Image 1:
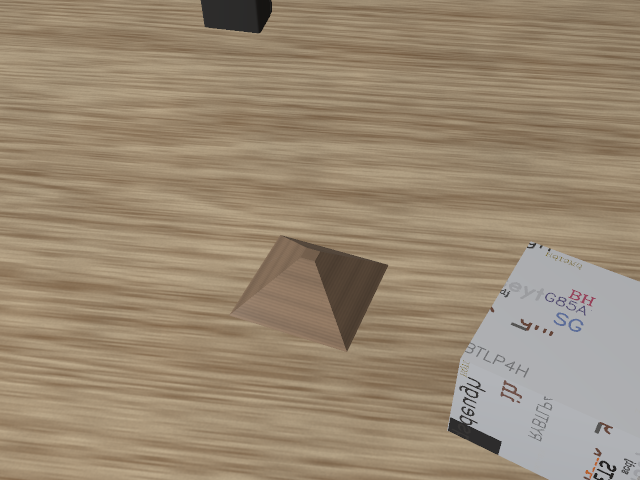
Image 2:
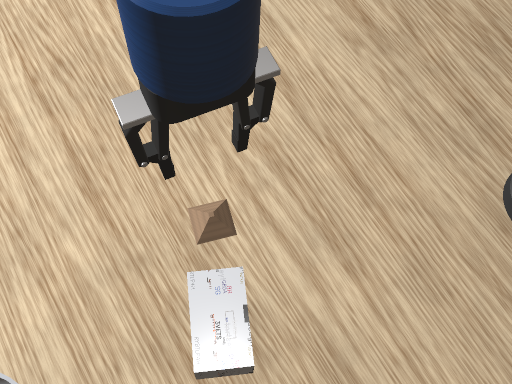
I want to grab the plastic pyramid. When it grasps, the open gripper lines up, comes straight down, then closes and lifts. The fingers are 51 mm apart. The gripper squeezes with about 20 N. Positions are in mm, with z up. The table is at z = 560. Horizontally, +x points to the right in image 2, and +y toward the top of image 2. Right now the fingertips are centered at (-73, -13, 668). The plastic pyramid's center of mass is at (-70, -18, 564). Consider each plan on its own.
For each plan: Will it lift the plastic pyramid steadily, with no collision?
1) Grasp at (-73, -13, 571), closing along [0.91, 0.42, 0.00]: No
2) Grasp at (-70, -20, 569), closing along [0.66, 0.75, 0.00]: No
